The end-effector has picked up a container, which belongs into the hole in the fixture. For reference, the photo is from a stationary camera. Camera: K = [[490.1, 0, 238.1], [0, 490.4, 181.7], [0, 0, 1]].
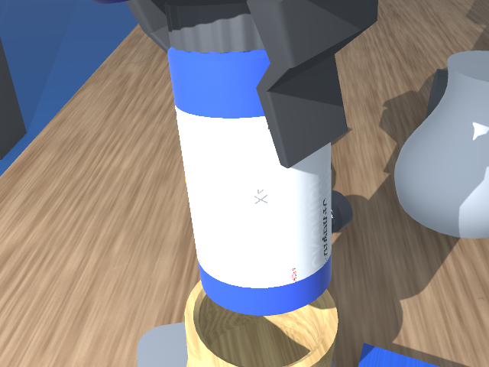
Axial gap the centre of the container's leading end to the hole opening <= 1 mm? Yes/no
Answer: No
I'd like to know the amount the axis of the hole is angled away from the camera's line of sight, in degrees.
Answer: 41
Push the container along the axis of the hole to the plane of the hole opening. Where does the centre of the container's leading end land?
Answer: (264, 309)
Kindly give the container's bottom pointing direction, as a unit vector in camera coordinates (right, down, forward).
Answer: [0.09, 0.90, 0.42]
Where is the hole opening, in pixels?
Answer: (260, 311)
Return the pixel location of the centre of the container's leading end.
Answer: (265, 275)
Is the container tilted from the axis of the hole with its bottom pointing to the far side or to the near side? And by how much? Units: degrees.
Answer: 9° to the near side
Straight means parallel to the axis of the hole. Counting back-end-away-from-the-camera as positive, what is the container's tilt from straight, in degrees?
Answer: 9 degrees
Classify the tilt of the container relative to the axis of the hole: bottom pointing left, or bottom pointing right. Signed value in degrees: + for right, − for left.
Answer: 6
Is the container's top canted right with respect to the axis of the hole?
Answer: No
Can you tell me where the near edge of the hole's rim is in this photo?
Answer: (258, 365)
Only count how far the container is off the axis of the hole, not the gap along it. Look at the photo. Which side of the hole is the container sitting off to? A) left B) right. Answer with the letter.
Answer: B
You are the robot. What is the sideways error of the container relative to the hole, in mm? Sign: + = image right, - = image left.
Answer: +1.4 mm
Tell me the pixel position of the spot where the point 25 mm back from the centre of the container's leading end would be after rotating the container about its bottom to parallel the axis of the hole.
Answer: (268, 225)
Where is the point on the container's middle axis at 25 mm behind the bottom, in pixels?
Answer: (261, 219)
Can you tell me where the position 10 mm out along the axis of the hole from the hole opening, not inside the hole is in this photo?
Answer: (261, 293)
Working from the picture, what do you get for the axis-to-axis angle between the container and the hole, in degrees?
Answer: 11
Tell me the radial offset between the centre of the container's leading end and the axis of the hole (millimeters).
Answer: 1.7
